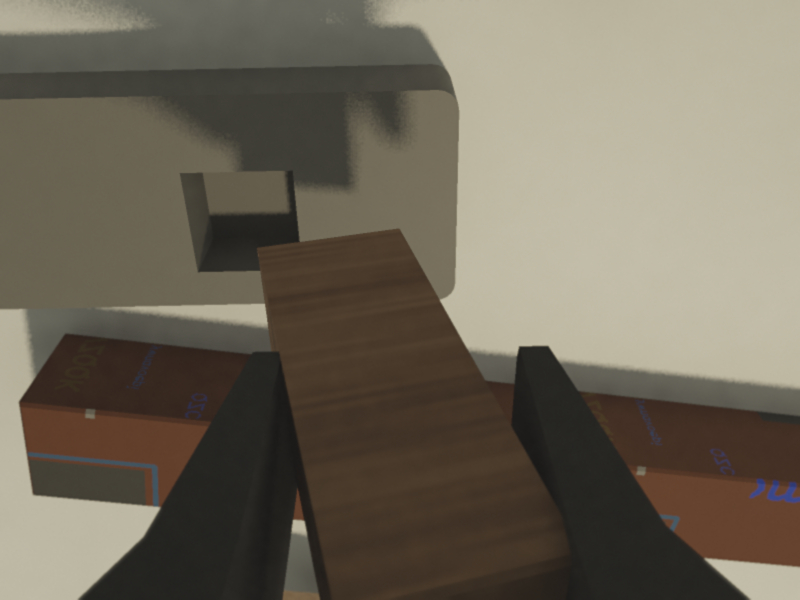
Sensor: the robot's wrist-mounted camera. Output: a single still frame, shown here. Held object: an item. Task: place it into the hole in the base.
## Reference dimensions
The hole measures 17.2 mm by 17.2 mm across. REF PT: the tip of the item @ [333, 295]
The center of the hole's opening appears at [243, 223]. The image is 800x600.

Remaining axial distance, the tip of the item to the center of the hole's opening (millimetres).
28.5 mm
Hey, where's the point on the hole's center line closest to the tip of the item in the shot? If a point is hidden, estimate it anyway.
[204, 320]
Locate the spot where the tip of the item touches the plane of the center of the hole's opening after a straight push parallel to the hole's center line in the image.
[345, 202]
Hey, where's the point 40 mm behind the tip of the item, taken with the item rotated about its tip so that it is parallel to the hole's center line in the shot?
[298, 563]
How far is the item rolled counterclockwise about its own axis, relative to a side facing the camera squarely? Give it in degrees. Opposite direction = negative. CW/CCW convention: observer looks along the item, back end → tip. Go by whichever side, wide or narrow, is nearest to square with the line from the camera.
-12
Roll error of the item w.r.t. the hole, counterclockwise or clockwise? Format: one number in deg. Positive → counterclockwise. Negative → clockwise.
0
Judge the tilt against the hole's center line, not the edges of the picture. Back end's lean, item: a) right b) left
a
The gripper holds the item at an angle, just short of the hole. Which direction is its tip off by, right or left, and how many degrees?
Left, 14 degrees
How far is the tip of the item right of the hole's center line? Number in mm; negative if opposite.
+14.4
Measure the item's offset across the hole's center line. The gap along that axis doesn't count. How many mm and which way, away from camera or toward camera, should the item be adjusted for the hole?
8.3 mm away from the camera.
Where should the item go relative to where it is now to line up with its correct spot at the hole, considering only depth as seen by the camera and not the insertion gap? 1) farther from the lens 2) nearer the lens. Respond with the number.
1
